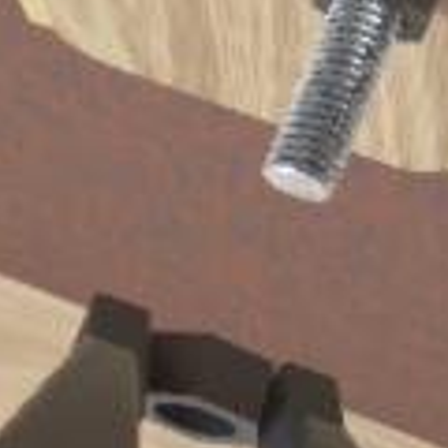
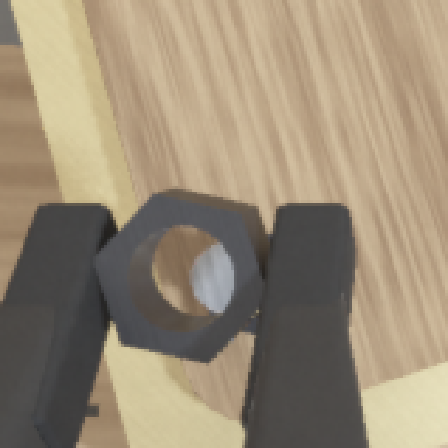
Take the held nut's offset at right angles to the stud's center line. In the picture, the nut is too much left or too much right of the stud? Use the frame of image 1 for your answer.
Too much left

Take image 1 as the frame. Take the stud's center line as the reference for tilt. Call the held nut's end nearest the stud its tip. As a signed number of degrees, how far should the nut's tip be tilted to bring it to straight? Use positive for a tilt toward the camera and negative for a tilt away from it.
+10°

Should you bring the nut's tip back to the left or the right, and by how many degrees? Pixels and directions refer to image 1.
The right, 6°

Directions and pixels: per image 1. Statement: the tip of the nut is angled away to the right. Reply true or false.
false
